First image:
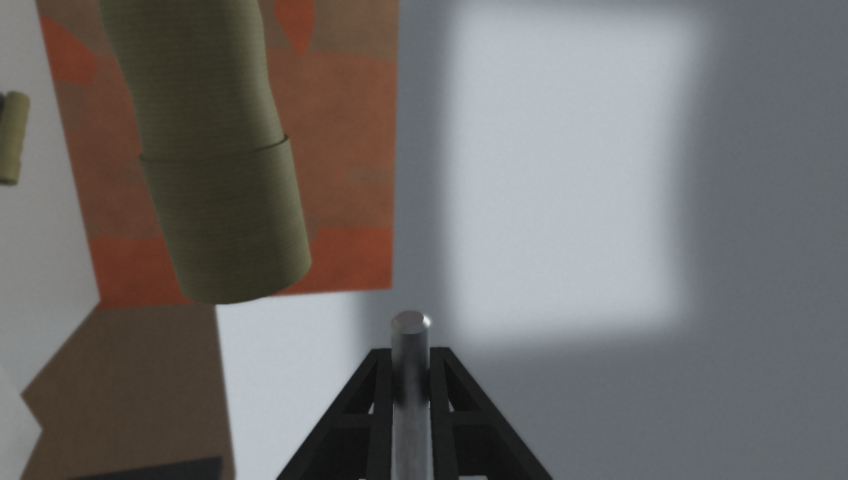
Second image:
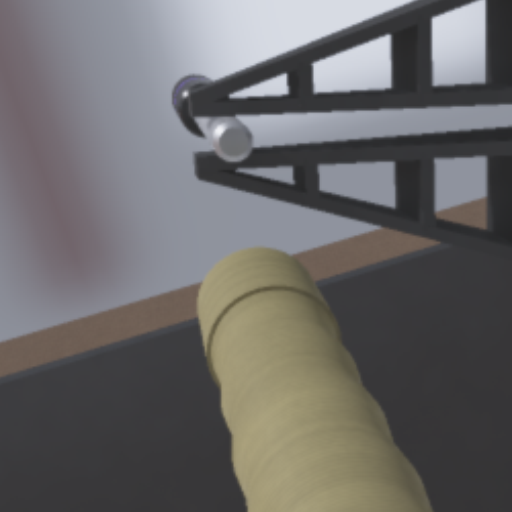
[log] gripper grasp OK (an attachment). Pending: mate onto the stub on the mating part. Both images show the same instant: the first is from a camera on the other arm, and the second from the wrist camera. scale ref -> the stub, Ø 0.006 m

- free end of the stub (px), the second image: [233, 142]
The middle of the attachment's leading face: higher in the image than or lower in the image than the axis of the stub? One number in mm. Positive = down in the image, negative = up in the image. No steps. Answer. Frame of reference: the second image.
22.7
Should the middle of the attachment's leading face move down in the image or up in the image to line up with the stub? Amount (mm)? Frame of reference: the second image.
up, 22.7 mm
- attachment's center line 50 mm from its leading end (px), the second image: [320, 468]
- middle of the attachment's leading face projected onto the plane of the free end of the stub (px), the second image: [251, 289]
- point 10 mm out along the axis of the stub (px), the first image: [409, 259]
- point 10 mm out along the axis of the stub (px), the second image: [240, 150]
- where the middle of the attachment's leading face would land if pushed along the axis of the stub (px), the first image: [257, 324]
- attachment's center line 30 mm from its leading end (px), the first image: [192, 42]
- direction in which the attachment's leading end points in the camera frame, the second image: [-0.27, -0.34, 0.90]
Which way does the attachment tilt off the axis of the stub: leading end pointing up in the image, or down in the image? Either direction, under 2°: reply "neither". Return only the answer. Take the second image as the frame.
up
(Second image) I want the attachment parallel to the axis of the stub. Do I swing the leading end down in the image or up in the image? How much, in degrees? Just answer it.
down, 3°
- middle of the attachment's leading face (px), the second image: [258, 303]
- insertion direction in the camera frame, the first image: [0.00, 0.91, 0.41]
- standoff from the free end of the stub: 8.6 mm
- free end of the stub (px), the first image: [410, 317]
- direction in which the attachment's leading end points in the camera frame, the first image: [0.06, 0.91, 0.41]
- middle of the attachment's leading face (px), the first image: [248, 273]
